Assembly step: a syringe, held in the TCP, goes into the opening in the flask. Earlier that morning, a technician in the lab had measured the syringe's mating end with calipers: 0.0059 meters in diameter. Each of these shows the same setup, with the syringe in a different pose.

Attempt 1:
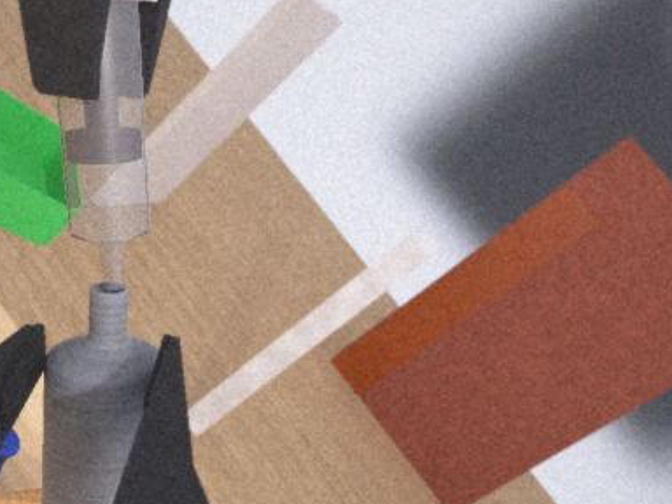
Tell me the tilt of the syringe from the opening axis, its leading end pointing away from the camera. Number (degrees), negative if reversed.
0.7

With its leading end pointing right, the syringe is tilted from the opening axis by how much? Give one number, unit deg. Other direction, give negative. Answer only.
6.4

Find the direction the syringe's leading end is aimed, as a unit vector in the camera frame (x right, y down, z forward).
[0.00, 0.95, 0.32]

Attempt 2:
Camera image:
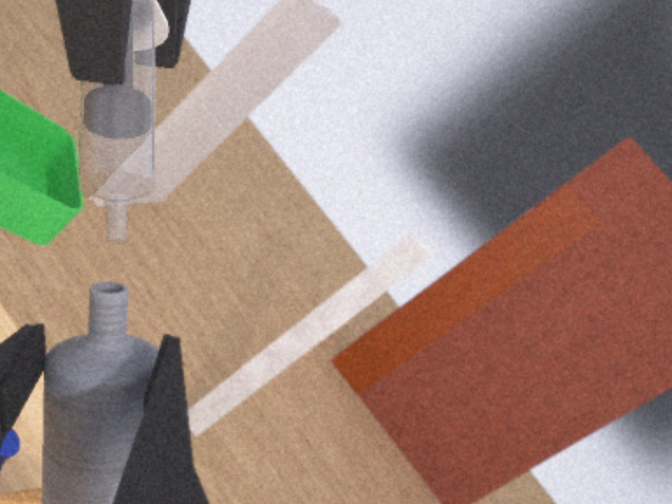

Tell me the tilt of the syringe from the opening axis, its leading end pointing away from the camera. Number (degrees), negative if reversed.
-34.4

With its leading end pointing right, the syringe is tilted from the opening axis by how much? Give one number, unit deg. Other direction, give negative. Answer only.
1.7

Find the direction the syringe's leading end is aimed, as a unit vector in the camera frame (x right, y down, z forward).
[0.04, 0.96, -0.28]

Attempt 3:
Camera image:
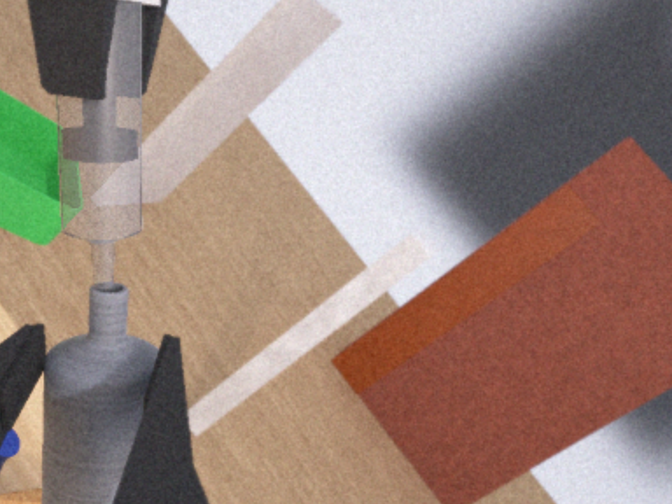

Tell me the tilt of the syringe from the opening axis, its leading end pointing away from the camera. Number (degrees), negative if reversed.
0.1

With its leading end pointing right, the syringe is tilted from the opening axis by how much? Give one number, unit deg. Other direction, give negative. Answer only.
3.5

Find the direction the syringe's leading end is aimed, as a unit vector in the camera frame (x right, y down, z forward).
[-0.05, 0.95, 0.31]

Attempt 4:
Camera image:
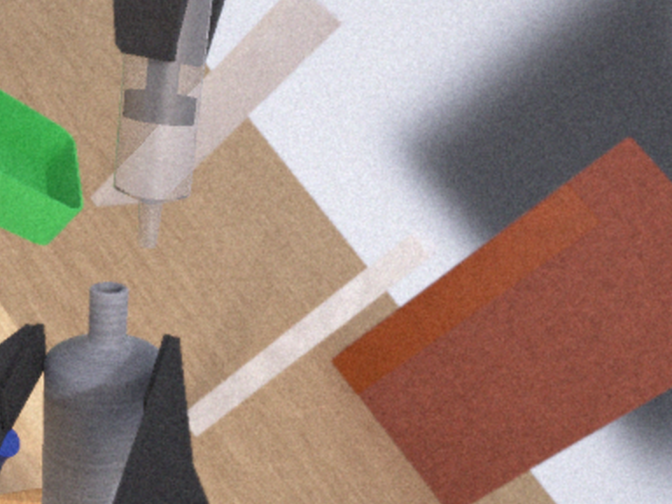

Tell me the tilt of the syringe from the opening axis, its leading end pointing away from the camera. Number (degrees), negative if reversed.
0.9

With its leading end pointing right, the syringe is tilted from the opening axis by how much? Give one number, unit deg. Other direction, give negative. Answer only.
-1.9

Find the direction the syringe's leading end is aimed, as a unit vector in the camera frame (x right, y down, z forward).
[-0.14, 0.94, 0.30]

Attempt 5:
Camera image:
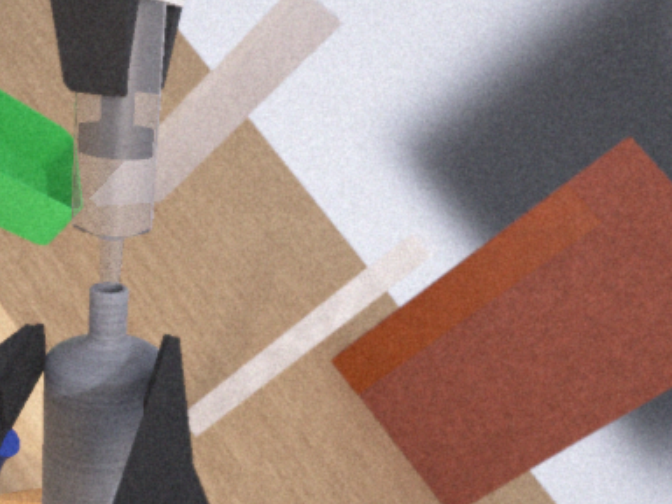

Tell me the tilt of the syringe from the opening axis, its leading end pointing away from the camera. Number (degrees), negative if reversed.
0.0

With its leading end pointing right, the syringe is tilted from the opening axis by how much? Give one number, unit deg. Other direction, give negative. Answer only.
0.0

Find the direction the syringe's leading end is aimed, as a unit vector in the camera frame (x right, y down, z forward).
[-0.11, 0.95, 0.29]

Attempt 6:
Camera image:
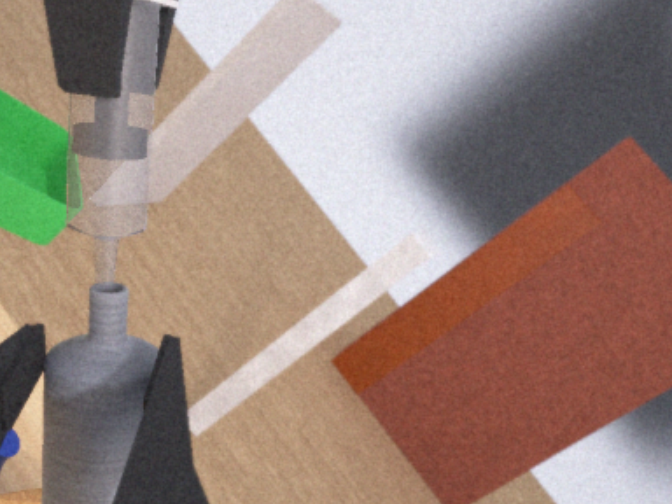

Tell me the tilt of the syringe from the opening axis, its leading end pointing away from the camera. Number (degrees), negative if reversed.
0.0

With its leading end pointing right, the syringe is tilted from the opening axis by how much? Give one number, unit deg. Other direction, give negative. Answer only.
0.0

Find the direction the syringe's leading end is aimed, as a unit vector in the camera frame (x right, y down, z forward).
[-0.11, 0.95, 0.29]

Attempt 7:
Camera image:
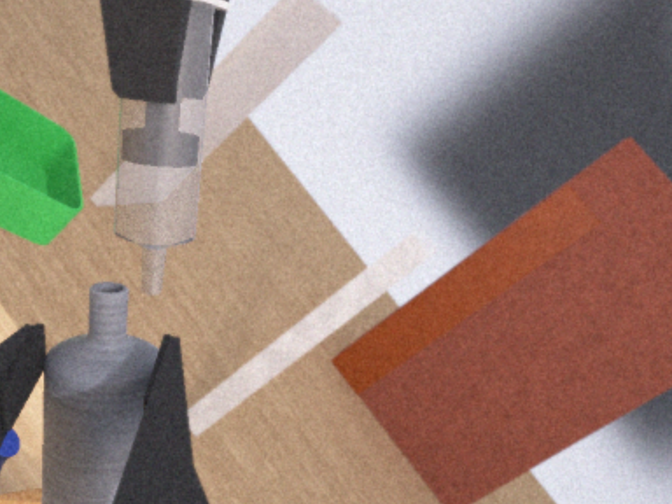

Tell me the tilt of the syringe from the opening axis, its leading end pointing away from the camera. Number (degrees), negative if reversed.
0.0

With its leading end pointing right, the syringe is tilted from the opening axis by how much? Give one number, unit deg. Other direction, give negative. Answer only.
0.0

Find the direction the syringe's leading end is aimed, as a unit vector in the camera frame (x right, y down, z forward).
[-0.11, 0.95, 0.29]
